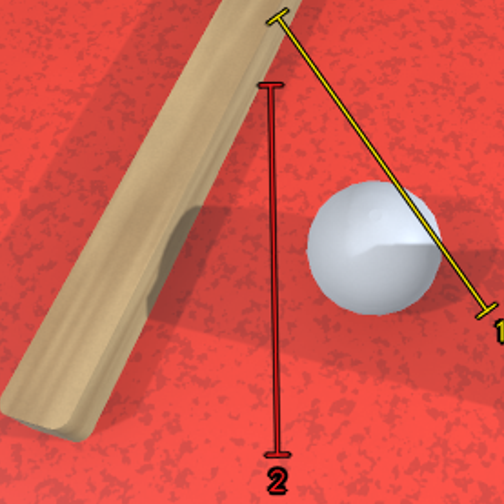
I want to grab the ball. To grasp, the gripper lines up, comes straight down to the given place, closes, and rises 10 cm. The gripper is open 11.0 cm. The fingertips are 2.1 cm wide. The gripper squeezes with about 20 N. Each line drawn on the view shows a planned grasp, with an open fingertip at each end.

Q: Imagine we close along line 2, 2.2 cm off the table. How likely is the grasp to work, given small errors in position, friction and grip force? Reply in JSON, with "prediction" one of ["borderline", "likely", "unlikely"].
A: {"prediction": "unlikely"}
